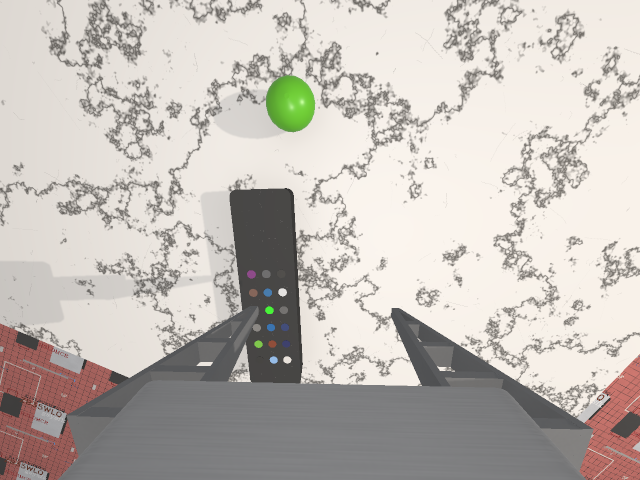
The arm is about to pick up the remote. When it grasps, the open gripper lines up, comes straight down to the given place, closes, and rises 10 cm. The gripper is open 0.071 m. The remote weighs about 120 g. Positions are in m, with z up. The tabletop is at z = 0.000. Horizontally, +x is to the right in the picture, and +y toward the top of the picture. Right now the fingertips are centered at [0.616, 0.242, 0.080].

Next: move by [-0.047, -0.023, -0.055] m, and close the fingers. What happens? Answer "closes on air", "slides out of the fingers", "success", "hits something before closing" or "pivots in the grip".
closes on air
